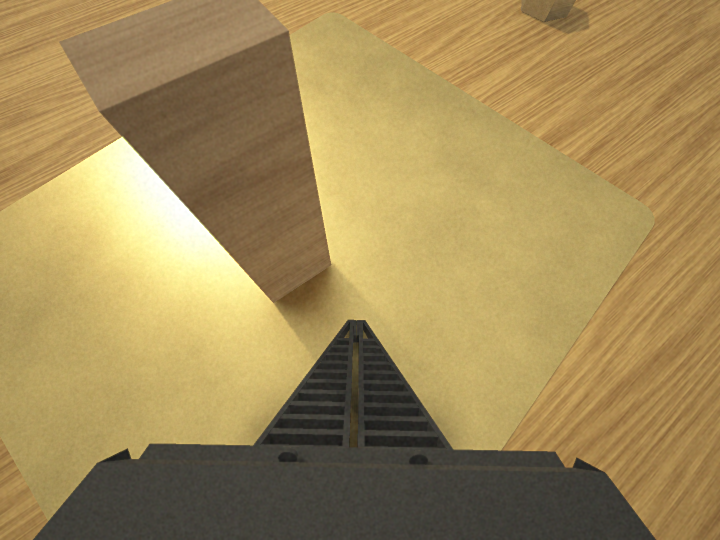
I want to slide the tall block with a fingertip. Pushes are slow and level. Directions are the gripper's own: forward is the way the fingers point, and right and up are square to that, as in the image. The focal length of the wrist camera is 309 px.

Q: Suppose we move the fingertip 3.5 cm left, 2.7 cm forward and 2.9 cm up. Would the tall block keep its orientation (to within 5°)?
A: No.
